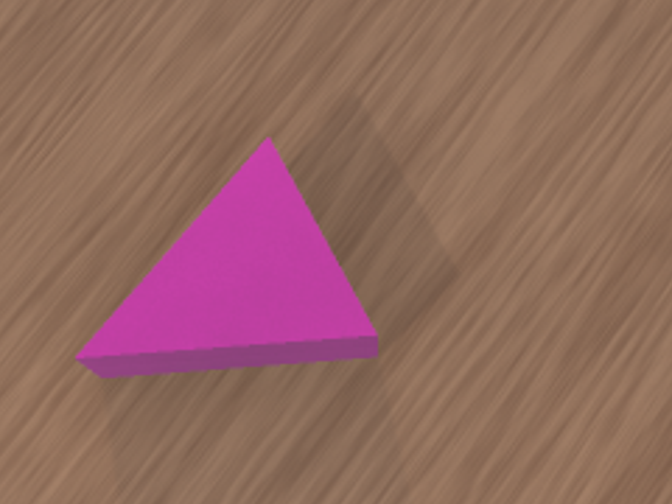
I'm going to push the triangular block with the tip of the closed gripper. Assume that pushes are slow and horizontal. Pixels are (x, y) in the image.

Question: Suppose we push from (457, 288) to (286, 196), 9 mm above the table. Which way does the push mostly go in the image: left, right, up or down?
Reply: left

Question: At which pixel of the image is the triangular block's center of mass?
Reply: (247, 288)

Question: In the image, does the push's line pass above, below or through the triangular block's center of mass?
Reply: Above it

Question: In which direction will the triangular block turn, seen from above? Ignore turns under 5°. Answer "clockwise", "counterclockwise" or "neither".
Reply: counterclockwise
